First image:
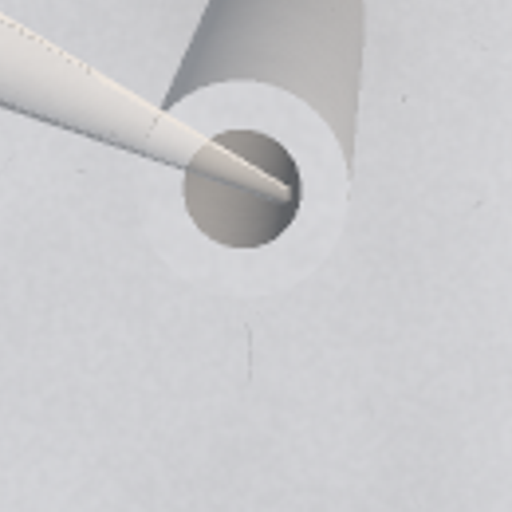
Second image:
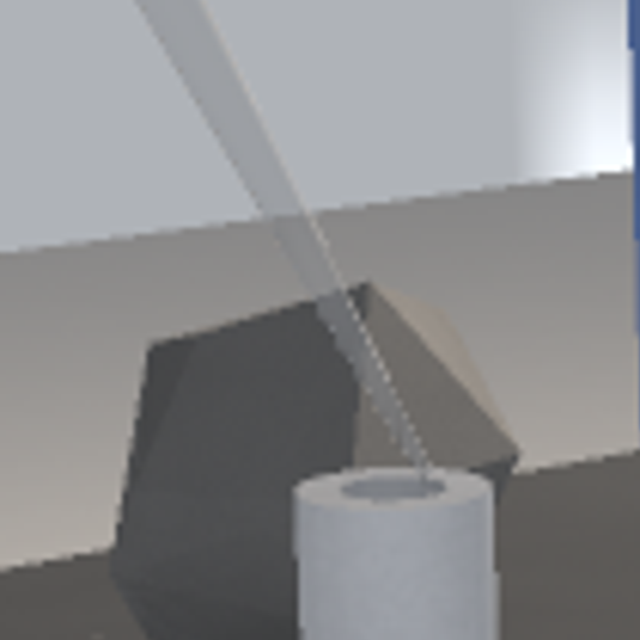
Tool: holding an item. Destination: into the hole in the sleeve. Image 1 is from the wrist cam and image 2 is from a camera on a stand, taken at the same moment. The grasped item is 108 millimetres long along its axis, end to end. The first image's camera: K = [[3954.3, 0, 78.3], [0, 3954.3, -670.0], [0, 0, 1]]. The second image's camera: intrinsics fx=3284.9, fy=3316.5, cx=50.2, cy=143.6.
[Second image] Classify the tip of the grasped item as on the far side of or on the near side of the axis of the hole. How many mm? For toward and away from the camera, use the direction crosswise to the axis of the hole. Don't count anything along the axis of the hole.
far side, 0.5 mm
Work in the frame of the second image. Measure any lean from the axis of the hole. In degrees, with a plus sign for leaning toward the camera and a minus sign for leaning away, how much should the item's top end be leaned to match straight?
+11.3°
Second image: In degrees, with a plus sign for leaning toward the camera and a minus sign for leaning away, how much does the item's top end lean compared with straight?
-11.3°
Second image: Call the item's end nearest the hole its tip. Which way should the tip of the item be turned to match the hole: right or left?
Left
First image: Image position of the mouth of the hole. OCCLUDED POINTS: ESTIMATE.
(242, 188)
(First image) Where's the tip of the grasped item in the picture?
(281, 194)
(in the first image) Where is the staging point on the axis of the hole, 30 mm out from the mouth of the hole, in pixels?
(216, 285)
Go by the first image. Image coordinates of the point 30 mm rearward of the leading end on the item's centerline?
(48, 84)
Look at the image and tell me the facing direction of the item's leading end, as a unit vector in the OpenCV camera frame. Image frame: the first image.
[0.43, 0.36, 0.83]
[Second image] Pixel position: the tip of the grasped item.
(428, 478)
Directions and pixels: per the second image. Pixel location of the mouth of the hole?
(392, 488)
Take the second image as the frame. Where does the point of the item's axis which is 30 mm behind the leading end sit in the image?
(196, 48)
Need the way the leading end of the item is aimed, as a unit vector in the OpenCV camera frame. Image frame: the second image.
[0.47, 0.88, -0.13]
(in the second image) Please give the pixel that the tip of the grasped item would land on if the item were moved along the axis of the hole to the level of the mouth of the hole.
(428, 485)
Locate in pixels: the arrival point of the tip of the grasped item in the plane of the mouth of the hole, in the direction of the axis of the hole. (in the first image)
(282, 193)
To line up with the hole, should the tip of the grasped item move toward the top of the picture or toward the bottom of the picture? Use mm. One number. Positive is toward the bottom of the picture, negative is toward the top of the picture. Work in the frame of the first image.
-0.2
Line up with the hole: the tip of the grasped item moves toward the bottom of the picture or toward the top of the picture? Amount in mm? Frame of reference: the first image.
up, 0.2 mm
